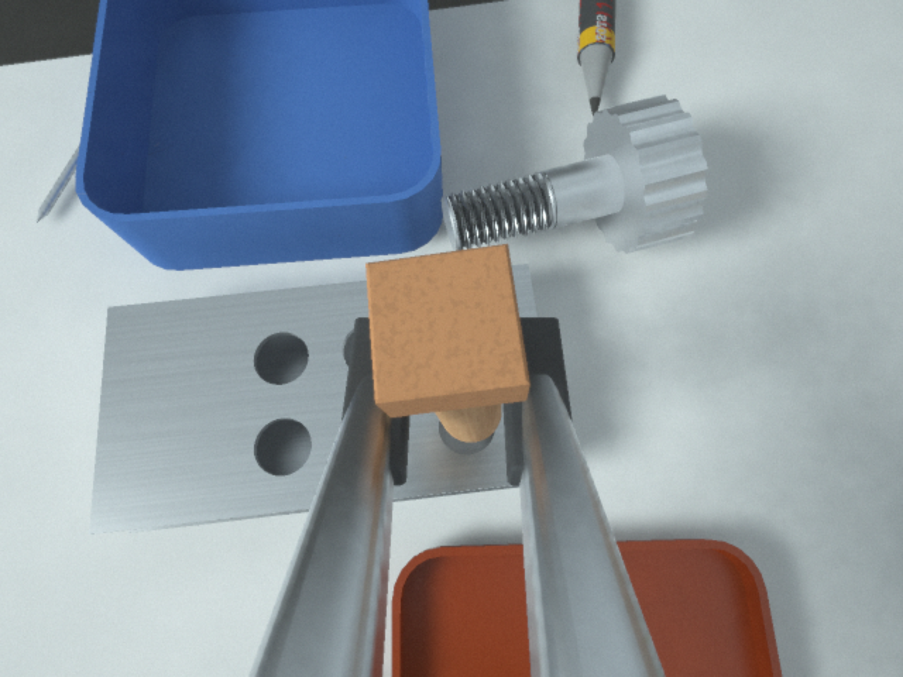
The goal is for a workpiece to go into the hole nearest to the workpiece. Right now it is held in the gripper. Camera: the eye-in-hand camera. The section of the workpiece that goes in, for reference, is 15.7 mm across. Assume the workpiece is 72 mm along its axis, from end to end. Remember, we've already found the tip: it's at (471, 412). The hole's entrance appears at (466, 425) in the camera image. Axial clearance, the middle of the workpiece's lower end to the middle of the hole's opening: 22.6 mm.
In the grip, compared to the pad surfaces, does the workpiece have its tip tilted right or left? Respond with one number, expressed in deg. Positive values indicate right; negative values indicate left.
4
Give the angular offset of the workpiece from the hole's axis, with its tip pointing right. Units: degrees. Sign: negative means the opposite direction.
4
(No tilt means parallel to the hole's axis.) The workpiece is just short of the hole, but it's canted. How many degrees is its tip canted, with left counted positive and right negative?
-4°
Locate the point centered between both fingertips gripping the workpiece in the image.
(456, 327)
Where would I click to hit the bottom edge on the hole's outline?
(466, 454)
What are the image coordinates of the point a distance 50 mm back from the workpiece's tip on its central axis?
(456, 362)
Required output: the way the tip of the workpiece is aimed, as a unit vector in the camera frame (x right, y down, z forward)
[0.08, 0.29, 0.95]
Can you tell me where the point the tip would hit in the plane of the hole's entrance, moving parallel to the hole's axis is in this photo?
(469, 426)
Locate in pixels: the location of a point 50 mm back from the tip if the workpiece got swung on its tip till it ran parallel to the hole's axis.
(478, 359)
